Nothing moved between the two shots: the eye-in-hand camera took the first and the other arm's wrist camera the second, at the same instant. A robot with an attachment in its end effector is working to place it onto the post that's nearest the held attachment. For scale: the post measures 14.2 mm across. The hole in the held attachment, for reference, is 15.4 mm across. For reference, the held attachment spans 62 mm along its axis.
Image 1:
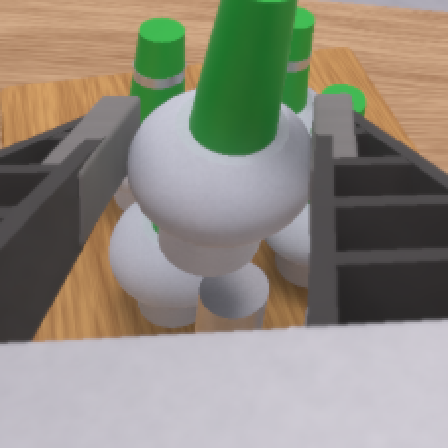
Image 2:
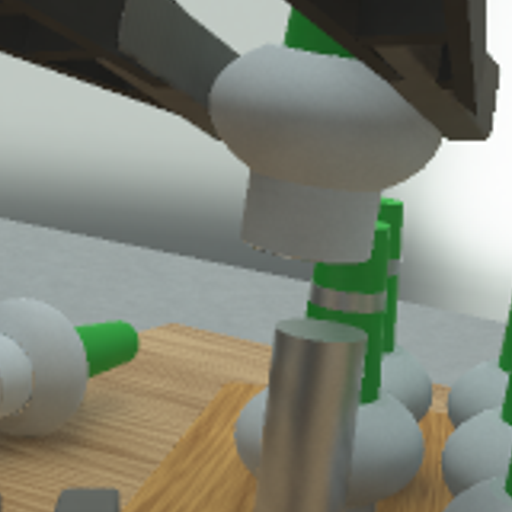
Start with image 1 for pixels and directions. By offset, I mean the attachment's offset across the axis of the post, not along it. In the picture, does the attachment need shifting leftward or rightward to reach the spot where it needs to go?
It needs shifting rightward.
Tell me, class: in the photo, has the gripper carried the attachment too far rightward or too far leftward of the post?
It has carried it too far leftward.
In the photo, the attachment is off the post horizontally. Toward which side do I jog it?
The right side
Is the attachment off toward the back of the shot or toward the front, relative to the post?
Toward the back
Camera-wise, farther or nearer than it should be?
Farther
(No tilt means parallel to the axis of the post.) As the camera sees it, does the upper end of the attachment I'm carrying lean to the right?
Yes
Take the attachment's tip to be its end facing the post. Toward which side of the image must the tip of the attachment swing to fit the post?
Right
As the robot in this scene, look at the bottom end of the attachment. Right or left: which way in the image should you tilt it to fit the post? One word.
right
